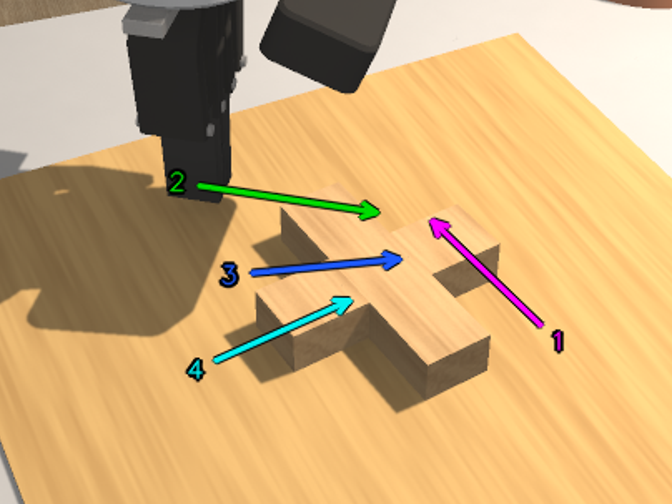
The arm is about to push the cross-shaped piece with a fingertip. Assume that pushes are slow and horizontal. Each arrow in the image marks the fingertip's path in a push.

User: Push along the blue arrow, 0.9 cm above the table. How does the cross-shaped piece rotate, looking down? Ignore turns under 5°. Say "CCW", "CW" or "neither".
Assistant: CW
